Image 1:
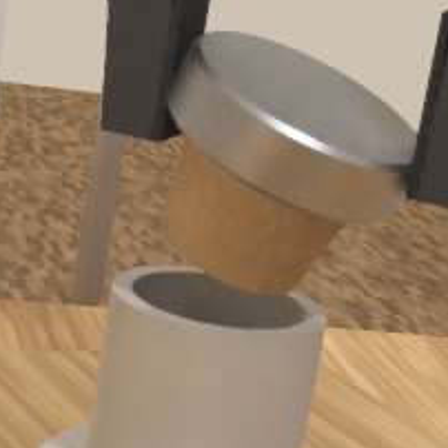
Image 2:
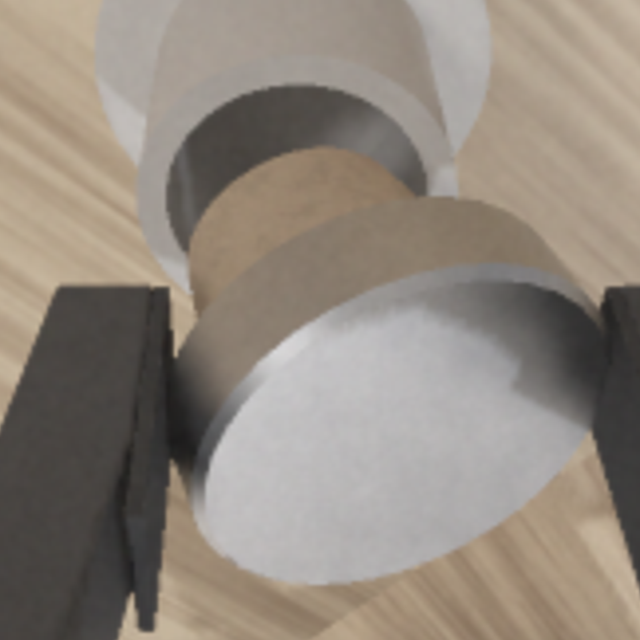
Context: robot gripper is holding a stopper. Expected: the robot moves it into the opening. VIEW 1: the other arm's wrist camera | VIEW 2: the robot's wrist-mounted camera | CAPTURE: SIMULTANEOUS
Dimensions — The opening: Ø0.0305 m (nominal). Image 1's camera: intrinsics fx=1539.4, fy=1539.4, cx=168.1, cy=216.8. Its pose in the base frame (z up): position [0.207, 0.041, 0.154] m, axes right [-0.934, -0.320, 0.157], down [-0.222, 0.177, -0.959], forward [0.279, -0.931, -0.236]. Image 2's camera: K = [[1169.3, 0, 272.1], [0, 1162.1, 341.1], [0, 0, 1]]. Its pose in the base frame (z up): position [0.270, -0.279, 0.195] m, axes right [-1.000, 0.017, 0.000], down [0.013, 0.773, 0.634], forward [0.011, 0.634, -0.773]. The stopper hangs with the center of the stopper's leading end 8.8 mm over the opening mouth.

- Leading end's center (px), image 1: (228, 249)
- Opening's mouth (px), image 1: (219, 299)
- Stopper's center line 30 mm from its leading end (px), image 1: (309, 100)
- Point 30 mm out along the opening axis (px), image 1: (249, 128)
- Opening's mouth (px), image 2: (296, 203)
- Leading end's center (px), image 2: (298, 245)
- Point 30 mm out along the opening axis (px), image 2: (301, 370)
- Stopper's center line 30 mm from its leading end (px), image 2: (407, 439)
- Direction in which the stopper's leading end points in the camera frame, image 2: [-0.32, -0.66, 0.68]
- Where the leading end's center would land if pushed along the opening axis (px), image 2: (297, 202)
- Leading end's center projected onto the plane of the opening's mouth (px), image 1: (219, 299)
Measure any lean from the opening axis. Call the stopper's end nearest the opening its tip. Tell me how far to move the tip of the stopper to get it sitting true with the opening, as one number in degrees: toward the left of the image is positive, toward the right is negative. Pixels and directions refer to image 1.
-17°
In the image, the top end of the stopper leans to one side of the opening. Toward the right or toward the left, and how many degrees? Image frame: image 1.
Toward the right, 17°
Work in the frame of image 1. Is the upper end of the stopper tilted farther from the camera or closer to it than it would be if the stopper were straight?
closer
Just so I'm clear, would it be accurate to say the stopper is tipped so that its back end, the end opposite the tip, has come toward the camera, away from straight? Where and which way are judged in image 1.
Yes
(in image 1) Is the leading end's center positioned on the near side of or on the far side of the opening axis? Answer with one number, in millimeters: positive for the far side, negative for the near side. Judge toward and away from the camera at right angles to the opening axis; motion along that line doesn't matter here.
0.0
